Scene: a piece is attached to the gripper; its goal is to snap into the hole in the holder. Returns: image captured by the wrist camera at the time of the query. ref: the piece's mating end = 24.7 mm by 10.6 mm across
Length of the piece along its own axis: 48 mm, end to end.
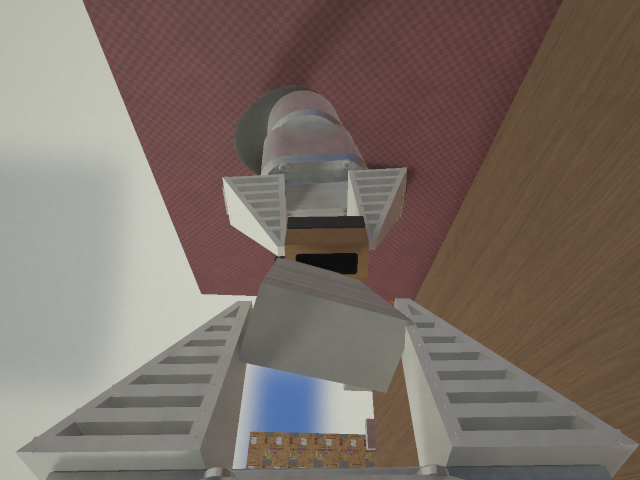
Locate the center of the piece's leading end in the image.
(308, 278)
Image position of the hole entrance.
(326, 264)
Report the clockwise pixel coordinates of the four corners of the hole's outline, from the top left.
(295, 253), (358, 252), (357, 274), (296, 275)
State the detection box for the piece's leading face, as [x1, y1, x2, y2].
[275, 257, 341, 297]
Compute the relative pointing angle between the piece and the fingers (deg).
20
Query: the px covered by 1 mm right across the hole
2.5
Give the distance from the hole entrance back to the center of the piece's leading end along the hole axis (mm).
9.5
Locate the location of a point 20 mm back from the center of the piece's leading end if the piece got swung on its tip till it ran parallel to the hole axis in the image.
(307, 315)
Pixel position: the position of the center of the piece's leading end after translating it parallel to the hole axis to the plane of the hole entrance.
(309, 263)
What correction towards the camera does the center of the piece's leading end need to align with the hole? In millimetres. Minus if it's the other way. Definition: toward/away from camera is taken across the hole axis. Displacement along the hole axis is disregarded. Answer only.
-0.6
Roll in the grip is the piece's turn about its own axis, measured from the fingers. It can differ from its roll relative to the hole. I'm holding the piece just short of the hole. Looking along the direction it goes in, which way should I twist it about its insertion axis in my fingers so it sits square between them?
Counterclockwise
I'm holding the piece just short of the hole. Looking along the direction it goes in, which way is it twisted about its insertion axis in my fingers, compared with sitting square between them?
Clockwise
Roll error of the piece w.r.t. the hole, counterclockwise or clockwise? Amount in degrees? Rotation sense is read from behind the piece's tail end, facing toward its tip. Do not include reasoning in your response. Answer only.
21° clockwise
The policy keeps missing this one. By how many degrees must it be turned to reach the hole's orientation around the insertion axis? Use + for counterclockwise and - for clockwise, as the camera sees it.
21°
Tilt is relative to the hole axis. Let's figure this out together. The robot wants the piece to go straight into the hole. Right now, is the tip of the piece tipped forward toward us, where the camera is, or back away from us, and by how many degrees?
Back away from us, 18 degrees.
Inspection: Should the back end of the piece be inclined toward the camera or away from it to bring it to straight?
The back end should be inclined 18° away from the camera.
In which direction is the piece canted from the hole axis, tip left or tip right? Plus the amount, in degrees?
7° left
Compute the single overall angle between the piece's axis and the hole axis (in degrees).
20
